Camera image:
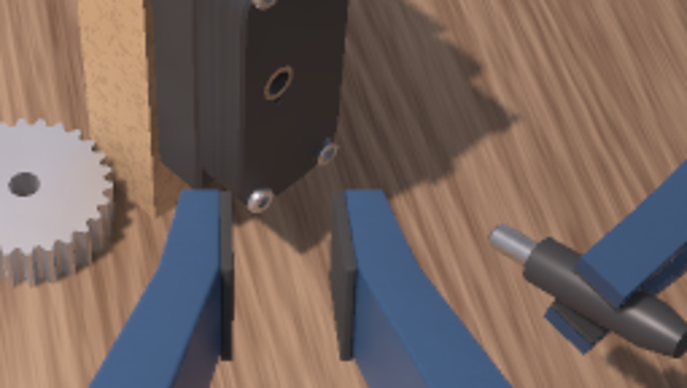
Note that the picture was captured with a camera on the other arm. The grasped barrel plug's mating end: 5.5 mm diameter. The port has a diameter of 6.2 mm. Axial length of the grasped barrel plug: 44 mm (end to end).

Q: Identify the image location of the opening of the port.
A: (278, 82)
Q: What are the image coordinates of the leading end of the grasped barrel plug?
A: (495, 234)
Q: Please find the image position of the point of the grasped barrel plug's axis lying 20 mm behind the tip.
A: (577, 281)
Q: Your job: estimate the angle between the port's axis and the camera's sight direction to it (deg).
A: 61
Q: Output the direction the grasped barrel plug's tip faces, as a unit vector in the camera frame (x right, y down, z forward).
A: [-0.67, -0.46, 0.59]
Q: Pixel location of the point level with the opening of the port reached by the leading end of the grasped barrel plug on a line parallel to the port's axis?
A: (280, 69)
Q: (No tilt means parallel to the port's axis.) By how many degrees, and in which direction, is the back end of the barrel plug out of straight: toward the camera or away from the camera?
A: 9°, toward the camera
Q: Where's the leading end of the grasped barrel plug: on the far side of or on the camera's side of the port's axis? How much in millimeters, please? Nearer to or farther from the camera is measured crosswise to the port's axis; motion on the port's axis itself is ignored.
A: 3.0 mm to the camera's side
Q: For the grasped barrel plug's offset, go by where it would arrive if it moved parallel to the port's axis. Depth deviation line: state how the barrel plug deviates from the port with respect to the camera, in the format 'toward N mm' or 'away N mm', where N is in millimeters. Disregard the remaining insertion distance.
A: toward 3.0 mm
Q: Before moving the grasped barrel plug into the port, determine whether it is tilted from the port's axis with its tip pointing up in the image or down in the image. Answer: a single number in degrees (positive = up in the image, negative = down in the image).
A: -6
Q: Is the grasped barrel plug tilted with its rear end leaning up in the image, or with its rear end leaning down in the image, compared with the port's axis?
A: up
